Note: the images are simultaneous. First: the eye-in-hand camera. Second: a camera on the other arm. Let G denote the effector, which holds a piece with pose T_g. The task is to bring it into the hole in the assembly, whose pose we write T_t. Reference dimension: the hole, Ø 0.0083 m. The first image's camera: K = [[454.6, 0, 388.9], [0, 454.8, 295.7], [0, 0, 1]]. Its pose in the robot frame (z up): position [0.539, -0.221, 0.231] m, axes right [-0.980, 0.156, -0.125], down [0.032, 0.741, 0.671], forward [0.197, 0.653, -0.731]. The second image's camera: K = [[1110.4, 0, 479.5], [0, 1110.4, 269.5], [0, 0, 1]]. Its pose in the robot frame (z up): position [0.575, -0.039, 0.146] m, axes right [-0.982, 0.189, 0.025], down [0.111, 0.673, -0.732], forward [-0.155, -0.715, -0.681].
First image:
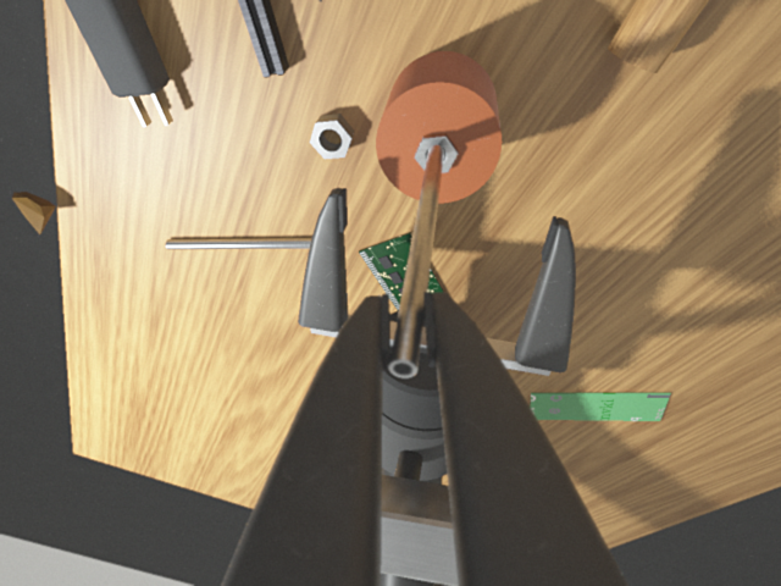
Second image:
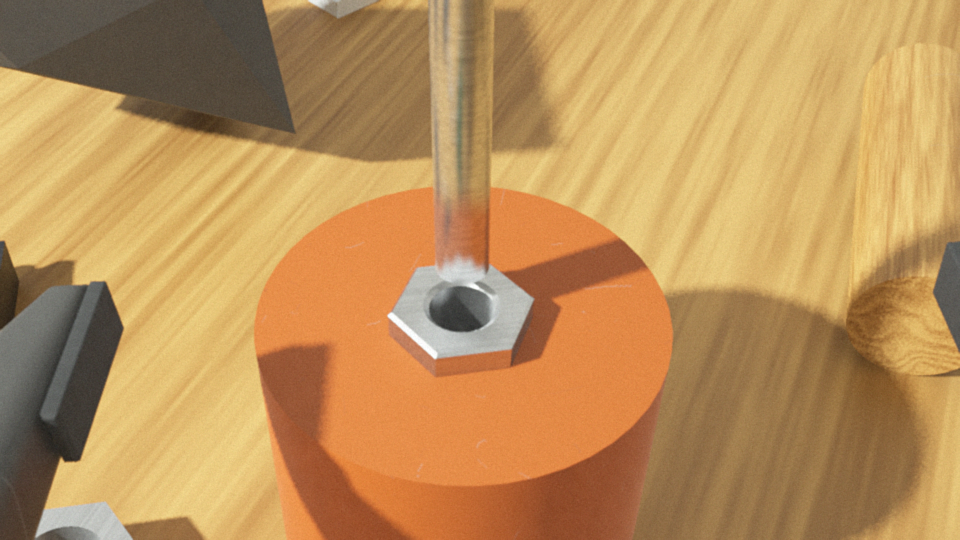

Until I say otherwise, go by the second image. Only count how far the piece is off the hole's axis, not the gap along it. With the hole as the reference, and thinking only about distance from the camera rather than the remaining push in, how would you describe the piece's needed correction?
Closer to the camera

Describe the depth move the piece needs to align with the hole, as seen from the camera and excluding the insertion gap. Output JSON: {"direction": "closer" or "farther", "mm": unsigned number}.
{"direction": "closer", "mm": 3}

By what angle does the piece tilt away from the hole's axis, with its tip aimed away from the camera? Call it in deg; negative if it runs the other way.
0

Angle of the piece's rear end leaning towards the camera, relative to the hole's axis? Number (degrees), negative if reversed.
0
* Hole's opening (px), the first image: [435, 156]
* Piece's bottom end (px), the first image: [436, 152]
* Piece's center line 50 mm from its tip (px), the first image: [426, 218]
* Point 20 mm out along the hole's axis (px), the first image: [433, 179]
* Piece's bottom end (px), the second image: [462, 265]
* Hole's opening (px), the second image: [461, 304]
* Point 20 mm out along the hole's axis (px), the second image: [464, 179]
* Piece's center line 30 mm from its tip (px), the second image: [461, 59]
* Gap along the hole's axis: 4 mm
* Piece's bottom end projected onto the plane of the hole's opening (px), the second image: [462, 286]
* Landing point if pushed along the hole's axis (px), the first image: [436, 149]
